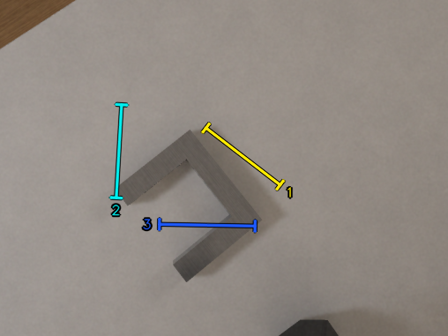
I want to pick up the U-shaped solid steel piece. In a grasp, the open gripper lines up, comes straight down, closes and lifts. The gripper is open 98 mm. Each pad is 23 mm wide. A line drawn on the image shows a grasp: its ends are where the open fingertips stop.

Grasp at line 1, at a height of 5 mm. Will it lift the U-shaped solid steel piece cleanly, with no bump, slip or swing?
No
